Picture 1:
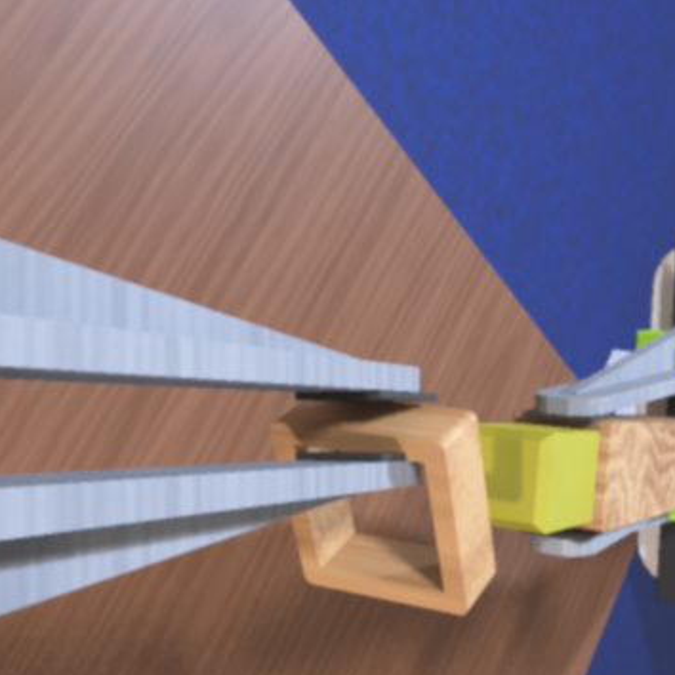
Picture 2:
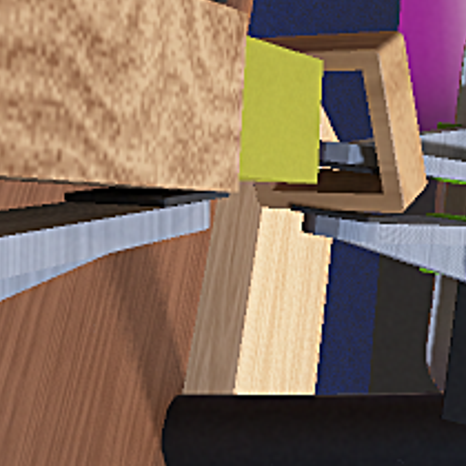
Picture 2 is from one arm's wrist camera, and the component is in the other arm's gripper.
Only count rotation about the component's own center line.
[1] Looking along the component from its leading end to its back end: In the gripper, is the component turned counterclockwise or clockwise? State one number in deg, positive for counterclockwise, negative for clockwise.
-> 6.8
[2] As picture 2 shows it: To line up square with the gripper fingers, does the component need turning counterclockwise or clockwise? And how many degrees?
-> 6.8° clockwise
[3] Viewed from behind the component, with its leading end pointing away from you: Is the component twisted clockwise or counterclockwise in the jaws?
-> Clockwise
